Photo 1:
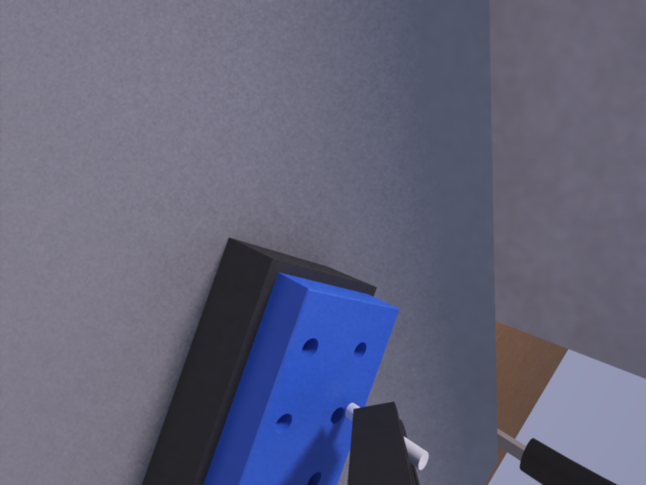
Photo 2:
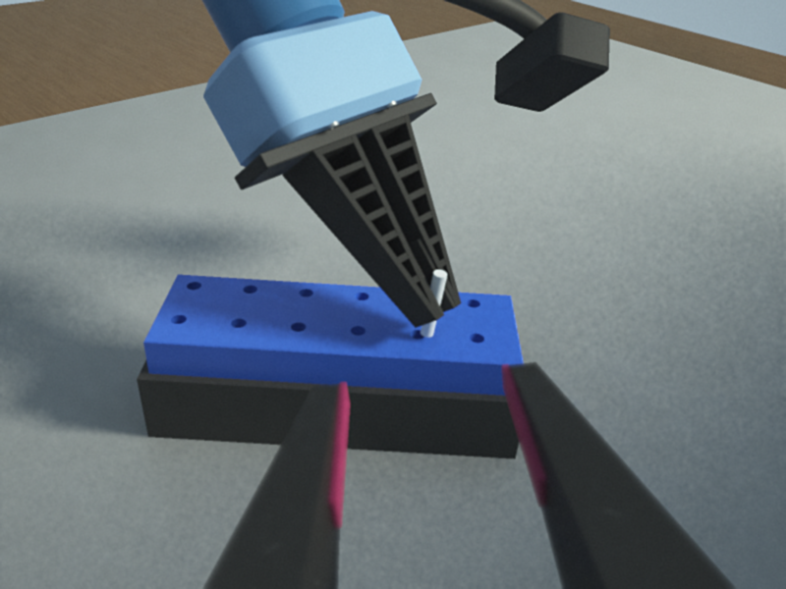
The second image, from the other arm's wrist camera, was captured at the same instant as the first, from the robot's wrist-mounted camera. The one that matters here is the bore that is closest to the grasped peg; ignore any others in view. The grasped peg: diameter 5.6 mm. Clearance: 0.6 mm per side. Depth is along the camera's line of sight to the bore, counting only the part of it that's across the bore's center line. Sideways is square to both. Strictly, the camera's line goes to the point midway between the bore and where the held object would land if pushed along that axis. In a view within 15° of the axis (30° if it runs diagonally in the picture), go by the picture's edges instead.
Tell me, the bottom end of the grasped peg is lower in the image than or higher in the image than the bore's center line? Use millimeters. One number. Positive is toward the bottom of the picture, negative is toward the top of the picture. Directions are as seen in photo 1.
-4.6

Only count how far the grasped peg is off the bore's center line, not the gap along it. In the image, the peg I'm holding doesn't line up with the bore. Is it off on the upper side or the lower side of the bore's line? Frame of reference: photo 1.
upper

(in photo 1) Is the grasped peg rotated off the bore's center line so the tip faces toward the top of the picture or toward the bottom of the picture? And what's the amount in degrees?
5° down

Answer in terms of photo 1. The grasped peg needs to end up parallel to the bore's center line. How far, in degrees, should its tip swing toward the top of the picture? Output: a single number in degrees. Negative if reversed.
5
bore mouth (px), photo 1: (337, 415)
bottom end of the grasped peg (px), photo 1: (350, 410)
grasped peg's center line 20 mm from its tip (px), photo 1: (392, 439)
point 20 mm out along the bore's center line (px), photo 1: (376, 450)
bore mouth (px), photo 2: (417, 334)
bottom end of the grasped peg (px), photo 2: (426, 333)
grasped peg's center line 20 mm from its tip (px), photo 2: (435, 296)
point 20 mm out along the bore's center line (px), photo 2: (421, 297)
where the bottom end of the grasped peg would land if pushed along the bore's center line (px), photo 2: (426, 338)
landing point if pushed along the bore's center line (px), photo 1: (345, 405)
